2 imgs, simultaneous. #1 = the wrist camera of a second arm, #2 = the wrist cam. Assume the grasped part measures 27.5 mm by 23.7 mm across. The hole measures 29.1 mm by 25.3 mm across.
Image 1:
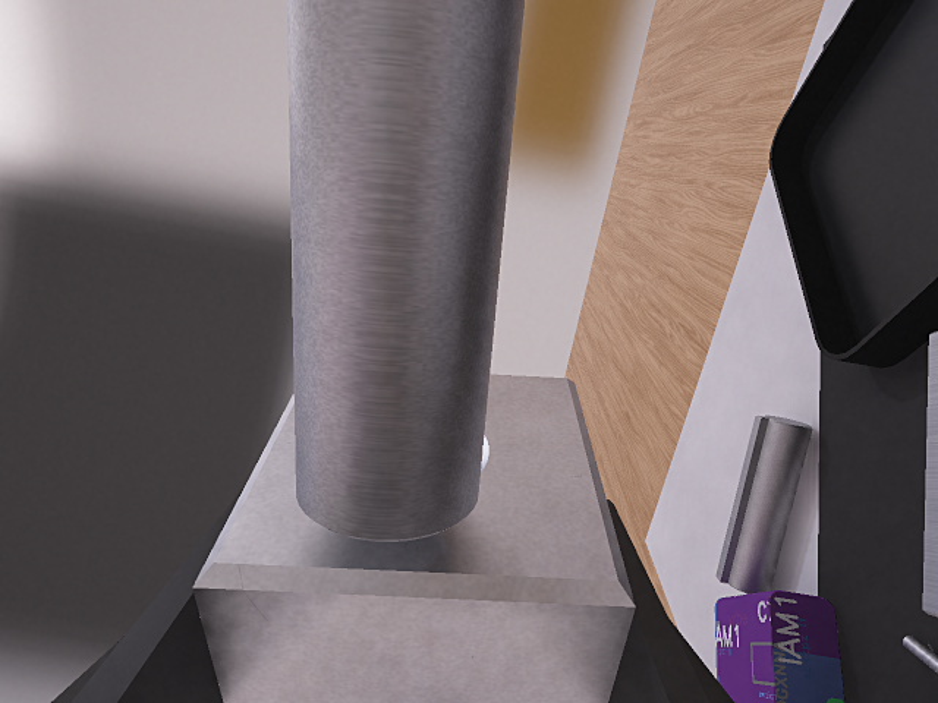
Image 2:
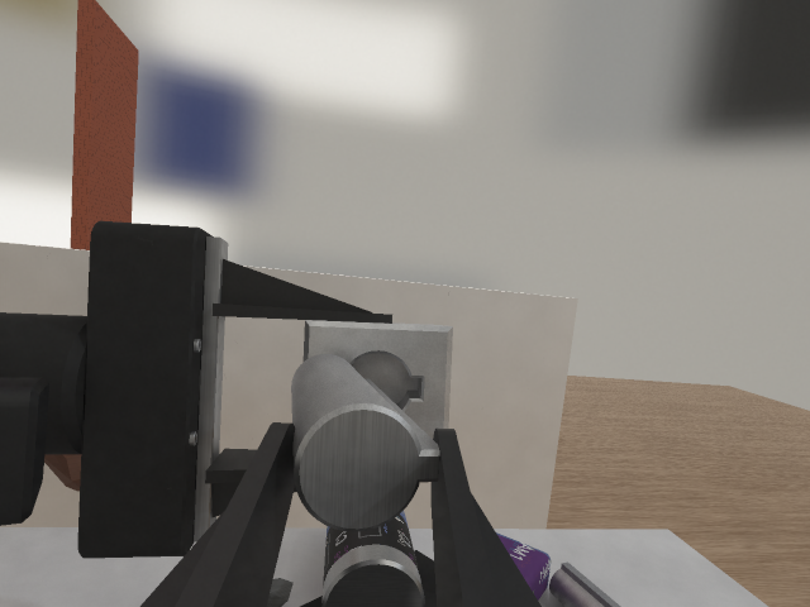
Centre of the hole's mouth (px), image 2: (377, 387)
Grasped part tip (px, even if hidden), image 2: (325, 386)
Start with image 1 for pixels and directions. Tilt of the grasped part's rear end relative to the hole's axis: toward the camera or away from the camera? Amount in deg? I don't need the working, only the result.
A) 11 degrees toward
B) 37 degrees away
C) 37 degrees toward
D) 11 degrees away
D
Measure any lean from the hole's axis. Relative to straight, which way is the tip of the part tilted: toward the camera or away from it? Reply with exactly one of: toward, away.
toward
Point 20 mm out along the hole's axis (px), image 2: (376, 395)
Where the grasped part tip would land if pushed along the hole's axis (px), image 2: (327, 384)
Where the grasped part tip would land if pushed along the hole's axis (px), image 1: (390, 527)
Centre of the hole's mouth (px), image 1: (407, 446)
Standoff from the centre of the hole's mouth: 6.2 mm
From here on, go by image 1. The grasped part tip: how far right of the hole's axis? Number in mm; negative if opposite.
-2.7
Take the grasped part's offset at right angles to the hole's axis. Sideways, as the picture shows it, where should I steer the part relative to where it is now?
Further right
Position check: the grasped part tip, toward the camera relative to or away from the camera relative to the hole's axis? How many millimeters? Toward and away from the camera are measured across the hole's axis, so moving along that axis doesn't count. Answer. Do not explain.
Toward, 18.5 mm
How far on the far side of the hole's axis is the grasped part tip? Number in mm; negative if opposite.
-18.5
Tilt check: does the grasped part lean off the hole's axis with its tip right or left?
Left
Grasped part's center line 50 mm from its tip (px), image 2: (338, 417)
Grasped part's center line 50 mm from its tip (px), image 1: (405, 78)
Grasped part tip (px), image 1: (389, 493)
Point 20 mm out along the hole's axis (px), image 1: (406, 338)
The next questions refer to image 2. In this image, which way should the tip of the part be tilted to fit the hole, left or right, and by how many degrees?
Right, 11 degrees
